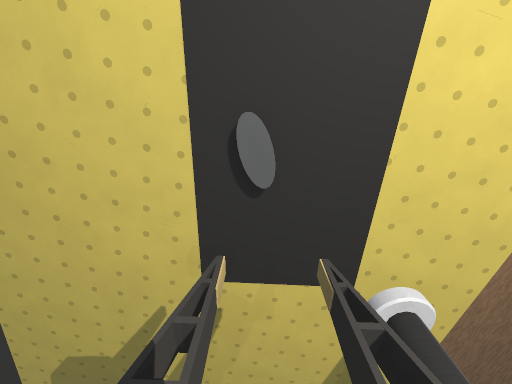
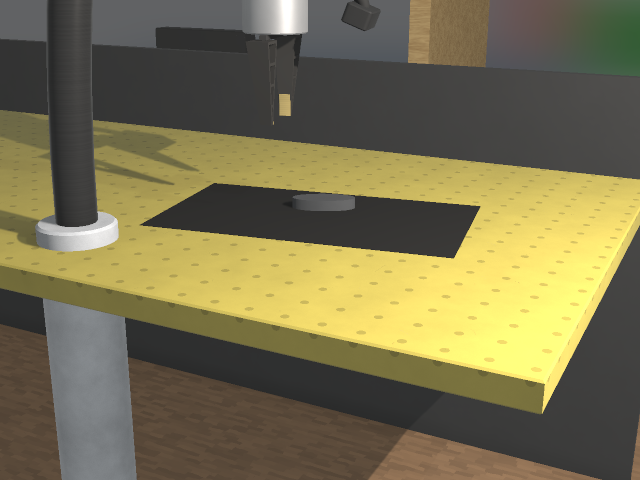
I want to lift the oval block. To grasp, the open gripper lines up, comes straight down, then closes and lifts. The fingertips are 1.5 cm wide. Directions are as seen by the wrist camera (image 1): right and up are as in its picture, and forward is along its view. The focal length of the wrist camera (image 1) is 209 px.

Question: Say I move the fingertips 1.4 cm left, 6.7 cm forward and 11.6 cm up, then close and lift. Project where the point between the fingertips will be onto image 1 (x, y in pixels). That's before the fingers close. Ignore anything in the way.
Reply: [252, 126]

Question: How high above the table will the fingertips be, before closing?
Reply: 0.8 cm

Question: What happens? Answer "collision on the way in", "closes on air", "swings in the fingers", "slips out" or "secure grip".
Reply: secure grip

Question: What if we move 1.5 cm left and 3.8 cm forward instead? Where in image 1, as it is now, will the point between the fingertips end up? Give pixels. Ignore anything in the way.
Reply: [251, 250]

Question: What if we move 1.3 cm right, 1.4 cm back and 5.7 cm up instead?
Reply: [293, 180]
